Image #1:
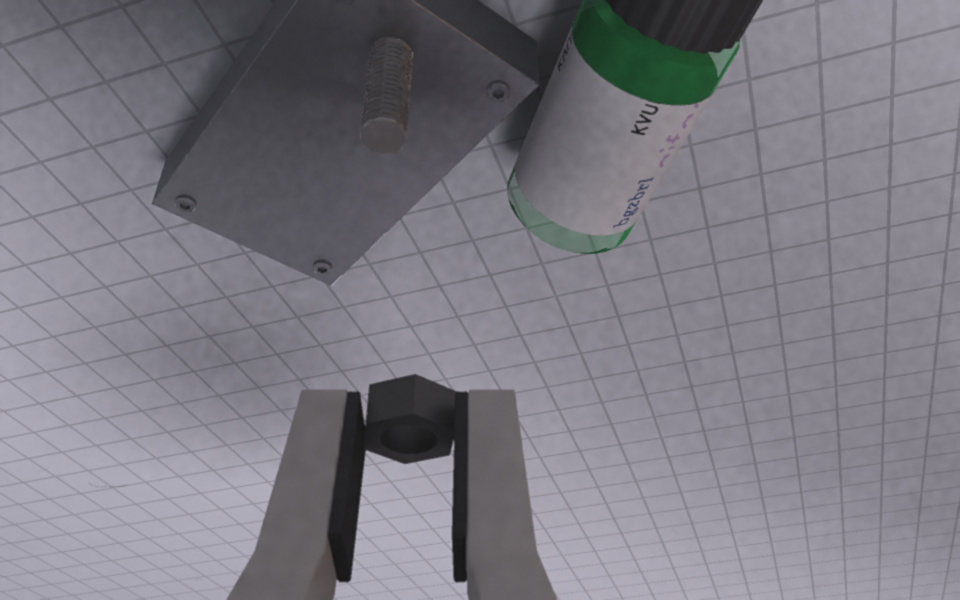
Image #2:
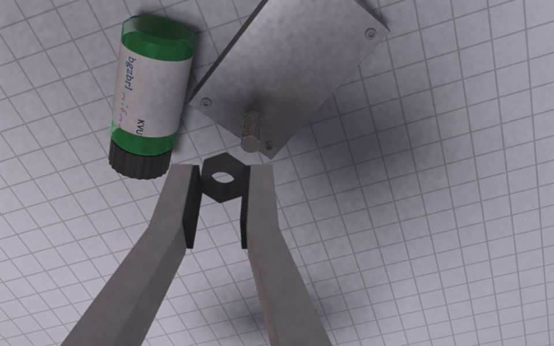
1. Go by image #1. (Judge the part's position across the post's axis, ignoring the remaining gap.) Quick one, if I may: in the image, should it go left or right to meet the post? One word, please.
left
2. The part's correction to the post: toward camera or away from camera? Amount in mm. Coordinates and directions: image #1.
Toward camera, 13.6 mm.
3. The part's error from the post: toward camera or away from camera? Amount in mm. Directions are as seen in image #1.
Away from camera, 13.6 mm.
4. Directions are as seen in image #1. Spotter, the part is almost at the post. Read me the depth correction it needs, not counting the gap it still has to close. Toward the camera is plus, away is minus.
+13.6 mm
